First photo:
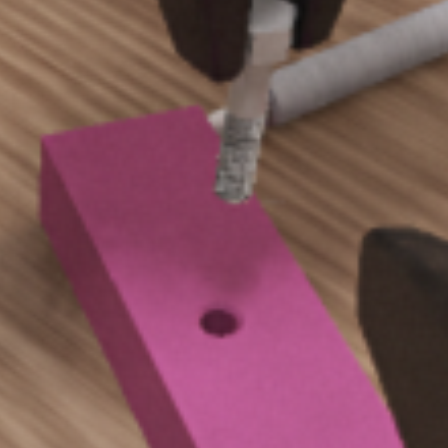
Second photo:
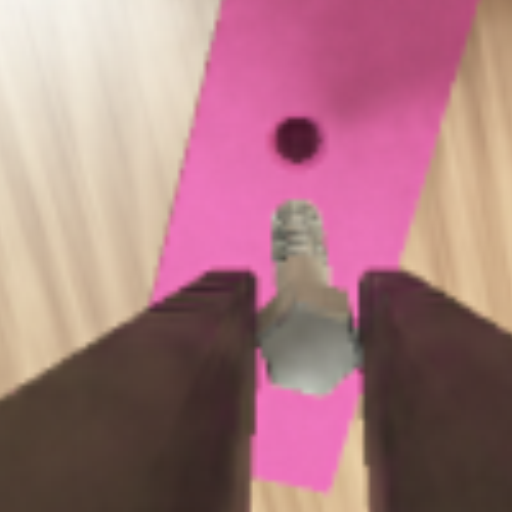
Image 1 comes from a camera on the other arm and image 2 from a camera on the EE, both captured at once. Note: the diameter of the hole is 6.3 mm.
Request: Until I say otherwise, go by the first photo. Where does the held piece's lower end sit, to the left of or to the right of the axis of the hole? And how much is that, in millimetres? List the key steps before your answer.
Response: Leading end at x=232, y=191, hole at x=219, y=319
Gap along the axis ≈ 27.2 mm
Pushed straight in, it lands at x=218, y=318
Its miss has a component of 0.7 px to the left
Scale that way ≈ 6.25 px/mm
Offset = 0.7 / 6.25 = 0.1 mm
=> 0.1 mm left
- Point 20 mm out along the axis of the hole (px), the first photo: x=229, y=227
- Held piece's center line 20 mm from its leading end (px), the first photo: x=249, y=84
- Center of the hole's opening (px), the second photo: x=297, y=142
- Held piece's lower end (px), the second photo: x=296, y=222
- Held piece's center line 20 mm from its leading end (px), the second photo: x=304, y=295
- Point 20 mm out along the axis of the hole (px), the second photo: x=296, y=200
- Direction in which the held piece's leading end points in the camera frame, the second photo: [-0.05, -0.42, 0.91]
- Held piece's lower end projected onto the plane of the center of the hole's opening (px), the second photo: x=296, y=141

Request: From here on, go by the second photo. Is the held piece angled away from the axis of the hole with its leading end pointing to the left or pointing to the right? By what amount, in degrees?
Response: 3° left

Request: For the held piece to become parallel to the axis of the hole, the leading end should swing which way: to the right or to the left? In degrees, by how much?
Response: 3° right
